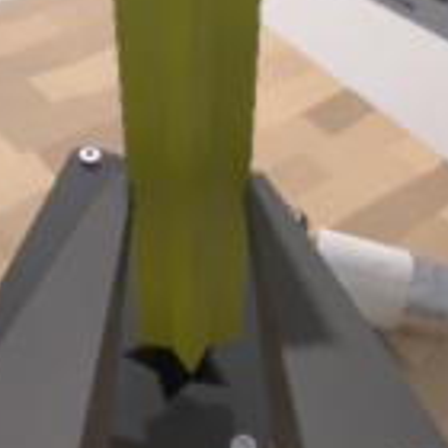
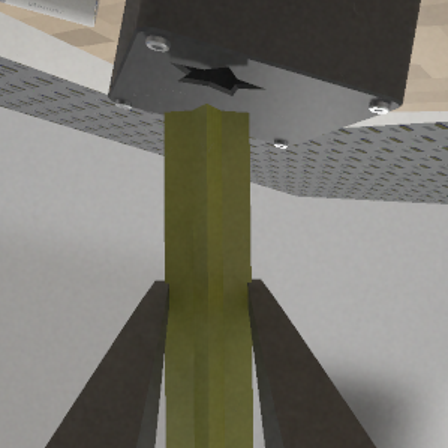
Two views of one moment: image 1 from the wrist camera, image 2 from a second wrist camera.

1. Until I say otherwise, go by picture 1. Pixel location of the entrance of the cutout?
(180, 356)

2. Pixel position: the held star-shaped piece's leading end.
(190, 327)

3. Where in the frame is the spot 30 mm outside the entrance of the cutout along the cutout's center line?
(207, 268)

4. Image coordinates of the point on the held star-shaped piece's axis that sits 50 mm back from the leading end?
(188, 162)

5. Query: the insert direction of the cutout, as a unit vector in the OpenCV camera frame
[-0.23, 0.75, 0.62]

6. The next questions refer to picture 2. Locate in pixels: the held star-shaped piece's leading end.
(207, 115)

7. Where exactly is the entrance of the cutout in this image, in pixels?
(214, 79)

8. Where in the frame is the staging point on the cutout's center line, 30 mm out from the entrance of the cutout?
(193, 194)

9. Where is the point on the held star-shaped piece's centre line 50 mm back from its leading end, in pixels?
(208, 310)

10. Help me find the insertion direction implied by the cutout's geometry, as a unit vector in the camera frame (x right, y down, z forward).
[0.18, -0.98, 0.03]

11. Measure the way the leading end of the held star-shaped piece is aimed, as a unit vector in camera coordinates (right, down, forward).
[-0.01, -1.00, 0.05]

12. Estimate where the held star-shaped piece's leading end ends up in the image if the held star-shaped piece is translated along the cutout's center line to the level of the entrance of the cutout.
(213, 80)

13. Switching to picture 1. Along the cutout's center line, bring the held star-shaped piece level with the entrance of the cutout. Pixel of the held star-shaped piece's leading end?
(182, 352)

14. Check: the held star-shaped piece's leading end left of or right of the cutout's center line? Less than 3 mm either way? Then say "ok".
ok

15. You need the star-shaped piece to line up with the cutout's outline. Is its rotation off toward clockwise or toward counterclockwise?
It's off toward counterclockwise.

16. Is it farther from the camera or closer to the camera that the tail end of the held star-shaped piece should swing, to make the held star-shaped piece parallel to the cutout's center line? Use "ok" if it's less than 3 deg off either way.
farther

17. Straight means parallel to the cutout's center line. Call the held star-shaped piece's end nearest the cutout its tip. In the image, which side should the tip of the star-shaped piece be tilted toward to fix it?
Left

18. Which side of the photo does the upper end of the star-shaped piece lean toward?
The left.
